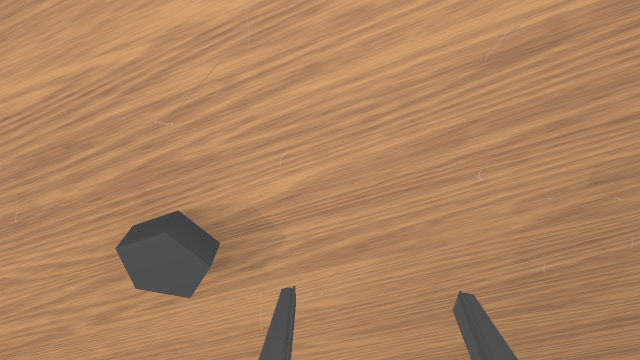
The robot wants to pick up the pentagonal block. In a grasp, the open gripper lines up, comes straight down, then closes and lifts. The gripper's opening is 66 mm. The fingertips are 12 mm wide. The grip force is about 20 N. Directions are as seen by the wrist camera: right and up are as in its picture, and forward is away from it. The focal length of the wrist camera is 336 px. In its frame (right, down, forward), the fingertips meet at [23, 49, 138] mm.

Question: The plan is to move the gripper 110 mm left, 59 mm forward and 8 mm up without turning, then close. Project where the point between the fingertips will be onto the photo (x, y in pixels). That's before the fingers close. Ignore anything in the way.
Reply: [171, 250]

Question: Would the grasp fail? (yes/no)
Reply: no
